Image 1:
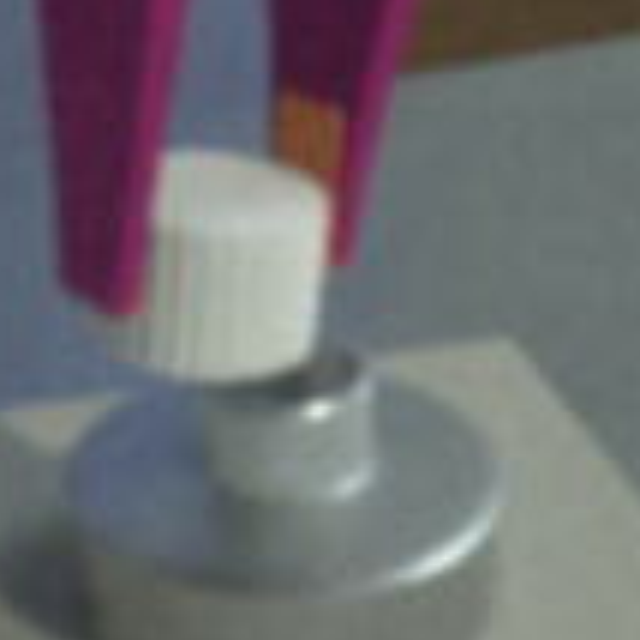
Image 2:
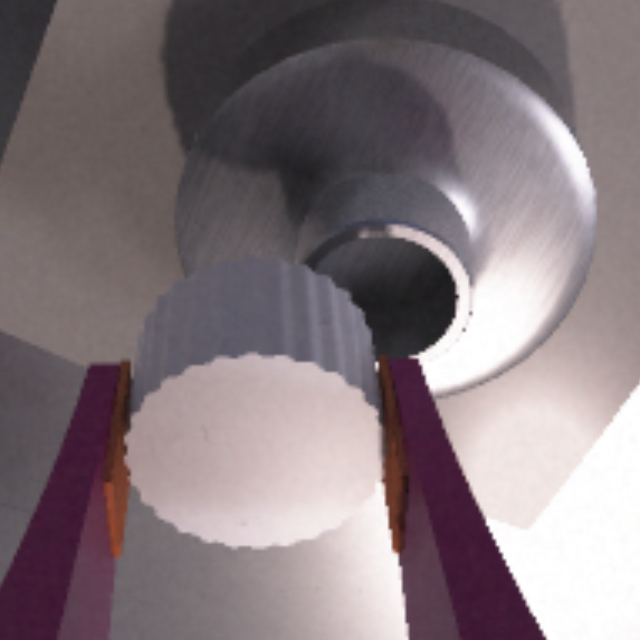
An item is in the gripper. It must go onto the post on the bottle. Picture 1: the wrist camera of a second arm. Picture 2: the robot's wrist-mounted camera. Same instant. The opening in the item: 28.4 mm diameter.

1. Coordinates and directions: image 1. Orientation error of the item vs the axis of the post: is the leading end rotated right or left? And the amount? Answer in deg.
Left, 5.6°
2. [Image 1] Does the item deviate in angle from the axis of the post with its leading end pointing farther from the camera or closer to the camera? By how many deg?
Closer, 4.4°
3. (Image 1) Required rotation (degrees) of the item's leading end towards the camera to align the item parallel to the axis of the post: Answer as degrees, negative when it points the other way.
-4.4
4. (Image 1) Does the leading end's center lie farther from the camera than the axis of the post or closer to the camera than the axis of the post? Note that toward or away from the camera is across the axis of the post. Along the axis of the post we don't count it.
Closer
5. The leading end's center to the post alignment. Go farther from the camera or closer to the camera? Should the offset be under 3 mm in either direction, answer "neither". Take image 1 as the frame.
Farther
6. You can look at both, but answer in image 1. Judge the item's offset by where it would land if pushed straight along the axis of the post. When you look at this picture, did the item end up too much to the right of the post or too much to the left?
left
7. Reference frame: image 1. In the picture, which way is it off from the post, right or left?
left
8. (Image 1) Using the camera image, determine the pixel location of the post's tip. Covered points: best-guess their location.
[283, 367]
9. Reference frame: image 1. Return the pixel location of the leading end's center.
[199, 330]
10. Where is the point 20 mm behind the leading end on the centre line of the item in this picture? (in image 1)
[211, 201]
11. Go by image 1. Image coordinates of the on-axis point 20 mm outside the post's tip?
[283, 248]
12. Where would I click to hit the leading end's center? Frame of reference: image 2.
[255, 356]
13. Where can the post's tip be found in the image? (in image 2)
[382, 301]
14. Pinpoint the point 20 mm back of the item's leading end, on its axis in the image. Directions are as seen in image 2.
[255, 450]
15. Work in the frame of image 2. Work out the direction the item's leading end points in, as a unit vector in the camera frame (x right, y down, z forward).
[0.00, -0.38, 0.93]
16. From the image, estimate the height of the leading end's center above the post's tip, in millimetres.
12.9 mm
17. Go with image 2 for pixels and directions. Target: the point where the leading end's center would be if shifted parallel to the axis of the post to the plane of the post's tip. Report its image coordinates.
[265, 305]
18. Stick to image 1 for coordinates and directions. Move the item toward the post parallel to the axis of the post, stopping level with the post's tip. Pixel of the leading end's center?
[200, 408]
